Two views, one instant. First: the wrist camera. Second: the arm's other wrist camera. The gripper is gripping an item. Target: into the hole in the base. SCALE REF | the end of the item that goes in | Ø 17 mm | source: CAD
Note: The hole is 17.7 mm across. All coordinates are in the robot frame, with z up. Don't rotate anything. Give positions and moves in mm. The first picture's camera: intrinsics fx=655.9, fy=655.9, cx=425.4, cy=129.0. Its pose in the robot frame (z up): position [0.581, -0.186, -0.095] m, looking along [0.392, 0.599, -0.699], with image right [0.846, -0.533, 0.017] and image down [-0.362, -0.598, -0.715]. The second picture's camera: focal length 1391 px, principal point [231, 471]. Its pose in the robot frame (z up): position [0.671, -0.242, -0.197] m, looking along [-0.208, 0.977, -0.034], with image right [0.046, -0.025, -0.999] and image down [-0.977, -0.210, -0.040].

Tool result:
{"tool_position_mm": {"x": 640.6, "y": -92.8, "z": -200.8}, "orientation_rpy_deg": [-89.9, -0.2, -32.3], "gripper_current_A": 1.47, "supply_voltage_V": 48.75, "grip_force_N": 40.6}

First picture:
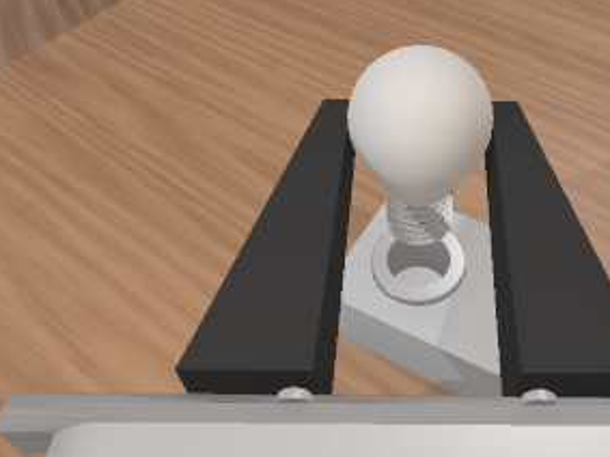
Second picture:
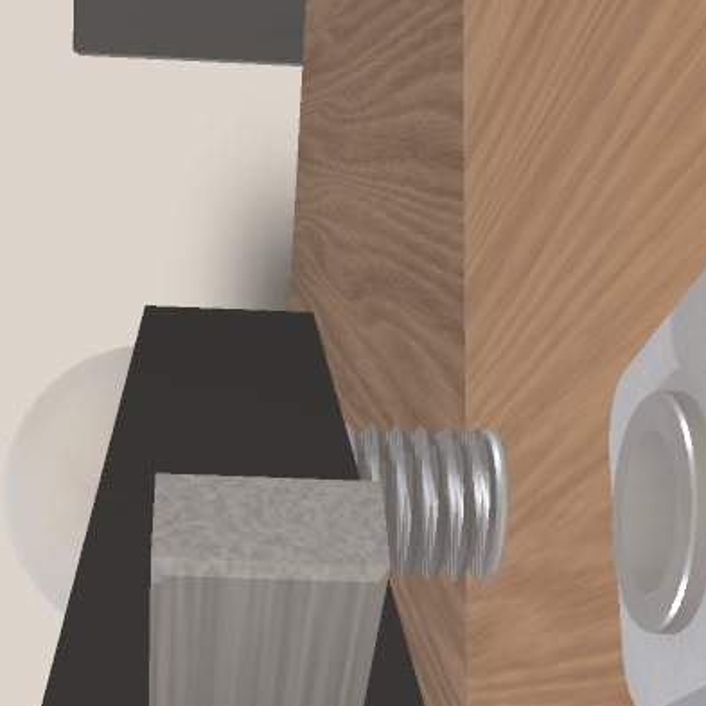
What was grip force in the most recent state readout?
40.6 N
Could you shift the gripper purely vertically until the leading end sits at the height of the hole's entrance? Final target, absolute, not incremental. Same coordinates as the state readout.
{"x": 640.6, "y": -92.8, "z": -217.7}
